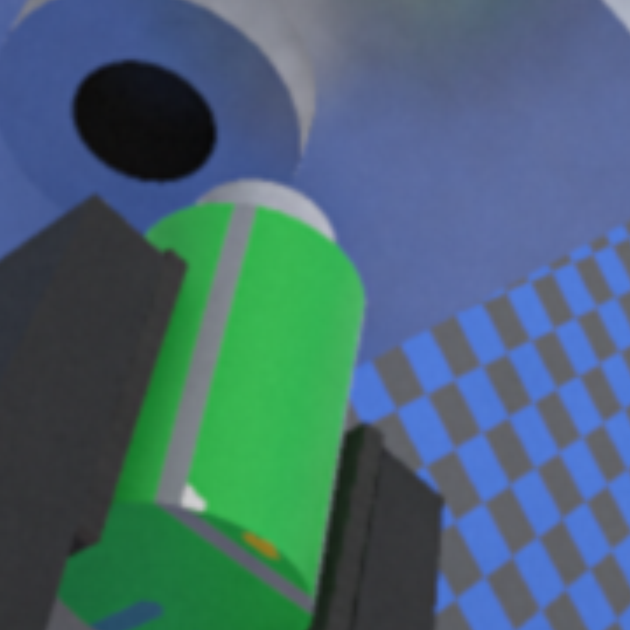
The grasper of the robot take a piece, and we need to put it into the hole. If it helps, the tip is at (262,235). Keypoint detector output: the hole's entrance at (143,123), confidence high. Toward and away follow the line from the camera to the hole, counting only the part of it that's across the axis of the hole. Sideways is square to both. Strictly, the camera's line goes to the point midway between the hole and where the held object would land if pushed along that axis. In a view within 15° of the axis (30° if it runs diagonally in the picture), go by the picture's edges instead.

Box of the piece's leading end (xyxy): [192, 180, 333, 287]
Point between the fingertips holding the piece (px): (223,374)
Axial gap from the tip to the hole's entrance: 9.9 mm
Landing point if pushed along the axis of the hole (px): (287,154)
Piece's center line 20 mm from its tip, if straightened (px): (206,429)
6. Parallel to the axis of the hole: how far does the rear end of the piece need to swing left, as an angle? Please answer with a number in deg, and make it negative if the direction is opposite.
2
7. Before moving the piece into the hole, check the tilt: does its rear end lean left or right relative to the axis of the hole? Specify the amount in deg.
2° right
